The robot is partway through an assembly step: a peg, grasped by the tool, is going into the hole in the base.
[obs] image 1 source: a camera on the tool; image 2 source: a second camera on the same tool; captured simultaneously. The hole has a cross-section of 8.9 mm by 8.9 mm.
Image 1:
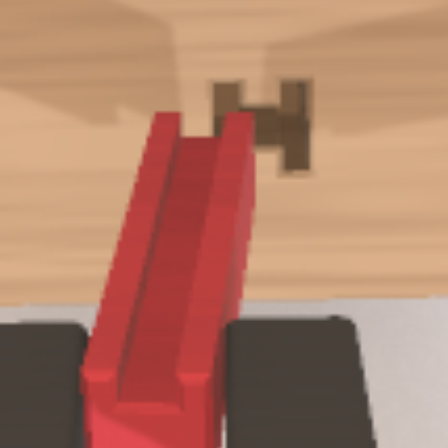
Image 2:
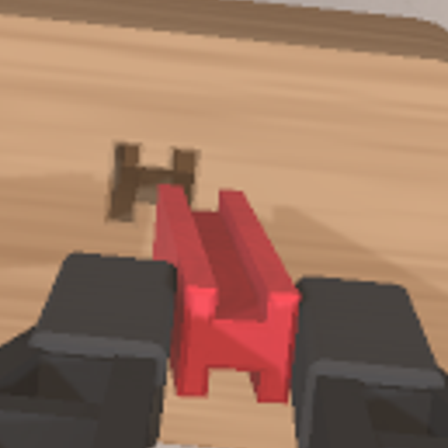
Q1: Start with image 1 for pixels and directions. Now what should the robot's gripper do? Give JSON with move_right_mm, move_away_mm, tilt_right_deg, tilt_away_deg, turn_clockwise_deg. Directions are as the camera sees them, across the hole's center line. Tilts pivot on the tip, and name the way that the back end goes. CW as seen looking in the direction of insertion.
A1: {"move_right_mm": 5.2, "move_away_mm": 0.7, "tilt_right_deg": 5, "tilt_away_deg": -8, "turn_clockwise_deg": 0}

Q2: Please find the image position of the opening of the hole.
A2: (261, 128)

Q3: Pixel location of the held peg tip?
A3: (205, 155)

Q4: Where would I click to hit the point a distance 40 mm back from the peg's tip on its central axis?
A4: (157, 387)

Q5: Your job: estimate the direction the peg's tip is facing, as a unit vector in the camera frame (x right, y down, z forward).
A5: [0.11, -0.34, 0.93]

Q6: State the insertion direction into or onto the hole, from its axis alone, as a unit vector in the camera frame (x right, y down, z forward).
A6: [0.02, -0.21, 0.98]

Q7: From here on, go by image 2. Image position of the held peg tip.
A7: (196, 227)

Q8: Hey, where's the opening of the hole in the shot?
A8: (152, 187)

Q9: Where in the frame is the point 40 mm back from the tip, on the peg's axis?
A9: (231, 327)

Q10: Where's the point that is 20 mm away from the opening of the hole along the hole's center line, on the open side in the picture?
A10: (140, 248)

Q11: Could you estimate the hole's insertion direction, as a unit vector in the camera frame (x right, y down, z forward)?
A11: [0.01, -0.32, 0.95]

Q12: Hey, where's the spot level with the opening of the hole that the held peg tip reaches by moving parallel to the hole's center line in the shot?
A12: (199, 196)

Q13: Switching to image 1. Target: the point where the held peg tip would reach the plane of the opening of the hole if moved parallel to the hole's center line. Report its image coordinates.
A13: (205, 124)

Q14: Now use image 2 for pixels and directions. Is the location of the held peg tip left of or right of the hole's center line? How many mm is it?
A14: Right, 5.3 mm

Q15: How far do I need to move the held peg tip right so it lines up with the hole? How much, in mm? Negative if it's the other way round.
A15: -5.3
